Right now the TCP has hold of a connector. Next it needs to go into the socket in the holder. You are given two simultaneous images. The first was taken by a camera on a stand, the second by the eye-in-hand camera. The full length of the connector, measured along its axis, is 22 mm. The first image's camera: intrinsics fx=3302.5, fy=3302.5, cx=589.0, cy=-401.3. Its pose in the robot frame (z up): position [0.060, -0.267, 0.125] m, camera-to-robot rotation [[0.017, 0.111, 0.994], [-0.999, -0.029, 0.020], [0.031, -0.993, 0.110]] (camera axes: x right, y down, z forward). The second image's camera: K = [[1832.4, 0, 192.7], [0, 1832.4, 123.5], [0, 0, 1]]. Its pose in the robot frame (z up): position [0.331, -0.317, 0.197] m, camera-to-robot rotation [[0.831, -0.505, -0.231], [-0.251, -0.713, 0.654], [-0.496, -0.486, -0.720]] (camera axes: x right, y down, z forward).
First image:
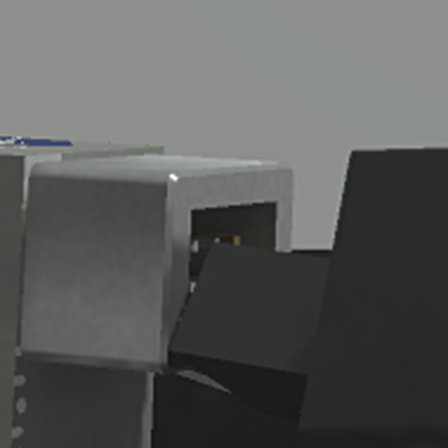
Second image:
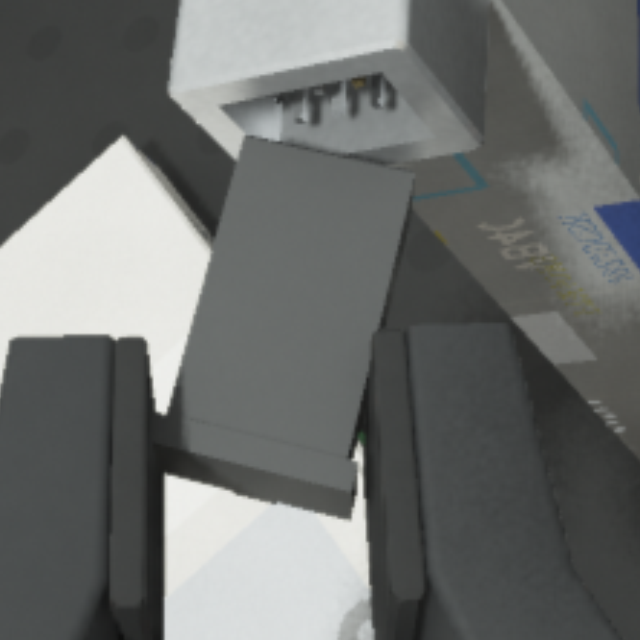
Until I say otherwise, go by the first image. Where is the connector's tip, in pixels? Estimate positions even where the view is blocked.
(235, 327)

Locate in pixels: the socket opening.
(232, 265)

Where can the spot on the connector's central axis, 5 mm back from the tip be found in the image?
(286, 336)

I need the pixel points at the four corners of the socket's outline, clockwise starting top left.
(191, 209), (277, 200), (272, 318), (186, 332)

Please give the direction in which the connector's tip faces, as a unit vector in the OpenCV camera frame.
[-0.80, 0.01, 0.60]

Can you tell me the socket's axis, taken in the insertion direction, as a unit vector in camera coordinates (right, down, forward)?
[-0.91, 0.02, 0.42]

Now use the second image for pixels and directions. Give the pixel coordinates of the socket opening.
(326, 121)

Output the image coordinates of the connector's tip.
(330, 174)

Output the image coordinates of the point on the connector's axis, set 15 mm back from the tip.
(278, 375)

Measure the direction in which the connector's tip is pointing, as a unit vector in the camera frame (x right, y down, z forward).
[0.26, -0.89, 0.37]

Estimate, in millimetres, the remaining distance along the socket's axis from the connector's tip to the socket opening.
1.5 mm

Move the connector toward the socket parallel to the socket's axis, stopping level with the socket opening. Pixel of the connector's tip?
(331, 155)

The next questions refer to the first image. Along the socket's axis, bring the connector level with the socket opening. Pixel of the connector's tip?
(218, 326)

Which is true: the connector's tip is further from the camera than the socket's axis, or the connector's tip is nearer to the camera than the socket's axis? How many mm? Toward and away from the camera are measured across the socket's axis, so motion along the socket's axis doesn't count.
1.2 mm nearer

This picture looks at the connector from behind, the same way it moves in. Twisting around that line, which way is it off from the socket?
Clockwise.

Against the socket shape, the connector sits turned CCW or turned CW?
CW

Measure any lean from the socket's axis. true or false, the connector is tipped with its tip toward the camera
false

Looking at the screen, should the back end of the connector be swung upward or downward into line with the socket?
upward

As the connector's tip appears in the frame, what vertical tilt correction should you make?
Tip tilted down

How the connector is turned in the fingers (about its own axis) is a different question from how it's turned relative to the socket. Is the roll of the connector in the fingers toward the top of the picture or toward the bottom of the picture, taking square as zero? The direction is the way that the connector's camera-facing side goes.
Down

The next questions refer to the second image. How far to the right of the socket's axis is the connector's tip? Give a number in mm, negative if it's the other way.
0.5

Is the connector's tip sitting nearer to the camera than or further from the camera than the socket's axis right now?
Further

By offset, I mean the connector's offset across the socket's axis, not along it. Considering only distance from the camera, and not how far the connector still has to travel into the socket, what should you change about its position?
Move it closer to the camera
